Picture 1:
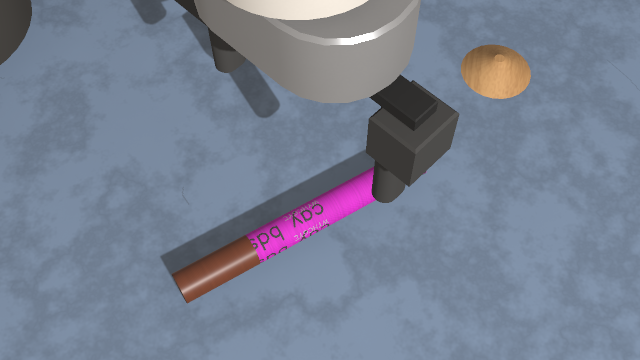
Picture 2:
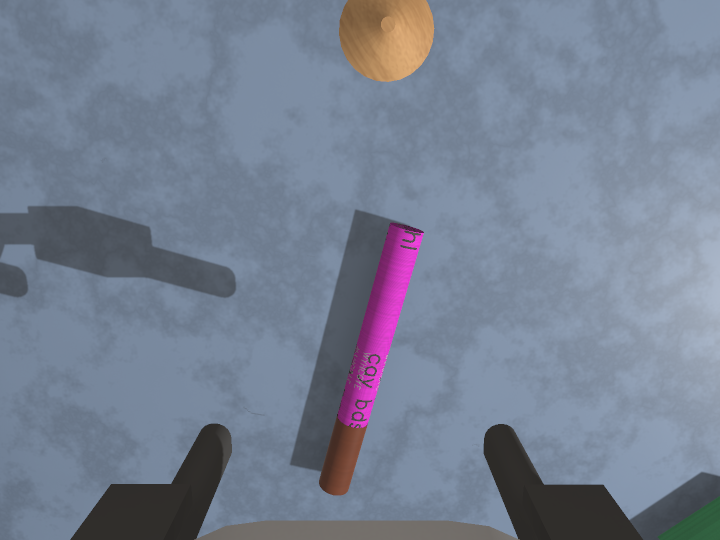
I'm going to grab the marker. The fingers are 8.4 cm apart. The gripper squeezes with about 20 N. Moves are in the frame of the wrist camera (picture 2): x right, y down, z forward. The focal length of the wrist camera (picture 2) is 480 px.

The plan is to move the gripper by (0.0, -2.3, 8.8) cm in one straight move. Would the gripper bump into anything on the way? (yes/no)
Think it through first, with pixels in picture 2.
Path of the gripper's tip: (357, 442) to (358, 337)
Height above the table: 8.2 cm to -0.8 cm
After 8.3 cm, a finger hits the table at (449, 331).
Answer: yes

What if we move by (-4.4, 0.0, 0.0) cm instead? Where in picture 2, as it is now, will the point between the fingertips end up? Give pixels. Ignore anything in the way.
(226, 442)

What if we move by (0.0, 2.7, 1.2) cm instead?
(357, 504)

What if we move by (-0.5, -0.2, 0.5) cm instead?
(344, 433)

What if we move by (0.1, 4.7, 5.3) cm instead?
(361, 504)
